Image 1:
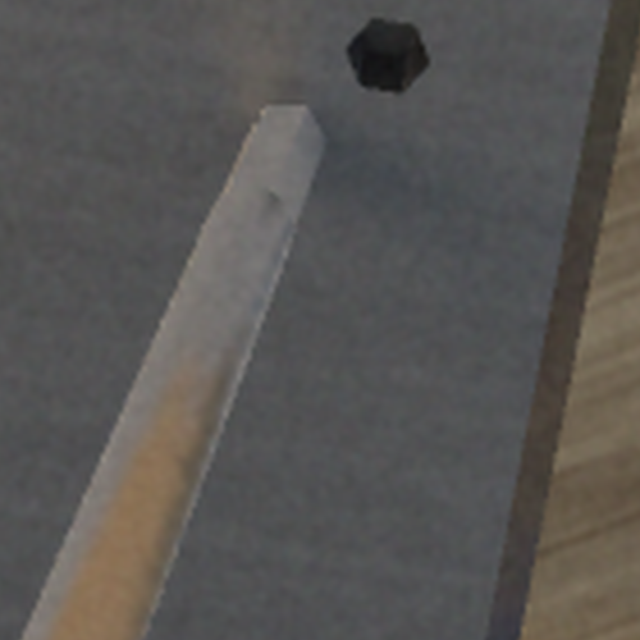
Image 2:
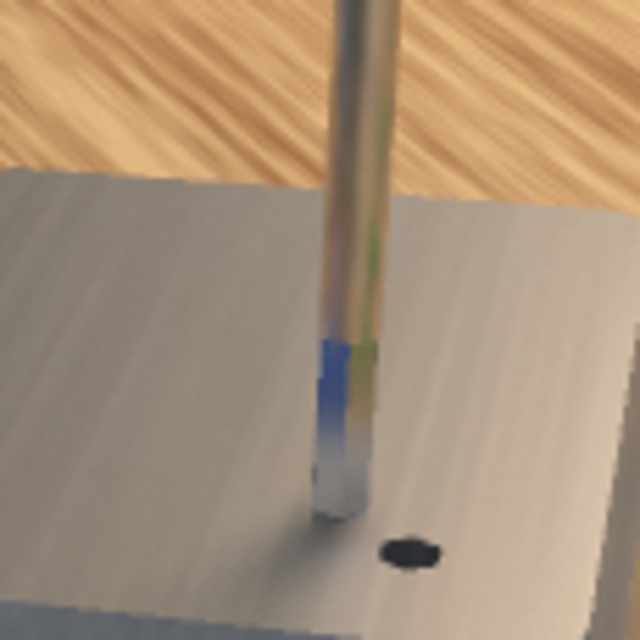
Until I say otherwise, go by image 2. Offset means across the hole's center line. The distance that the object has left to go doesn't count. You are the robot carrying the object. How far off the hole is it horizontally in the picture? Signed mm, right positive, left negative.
-4 mm
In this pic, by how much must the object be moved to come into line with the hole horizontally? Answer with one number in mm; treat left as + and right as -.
-4 mm
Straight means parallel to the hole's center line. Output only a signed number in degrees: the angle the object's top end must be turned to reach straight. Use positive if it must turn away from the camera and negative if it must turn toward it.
-5
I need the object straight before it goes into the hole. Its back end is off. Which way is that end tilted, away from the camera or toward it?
Away from the camera.
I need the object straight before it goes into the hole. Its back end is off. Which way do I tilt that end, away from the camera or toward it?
Toward the camera.
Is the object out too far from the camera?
Yes
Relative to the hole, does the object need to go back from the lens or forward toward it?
Forward toward the lens, 4 mm.
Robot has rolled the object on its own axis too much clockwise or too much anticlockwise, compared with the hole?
anticlockwise
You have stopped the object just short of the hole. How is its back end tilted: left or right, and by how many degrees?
Right, 2°
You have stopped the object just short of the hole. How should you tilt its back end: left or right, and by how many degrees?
Left, 2°
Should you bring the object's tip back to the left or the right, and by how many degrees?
The right, 2°
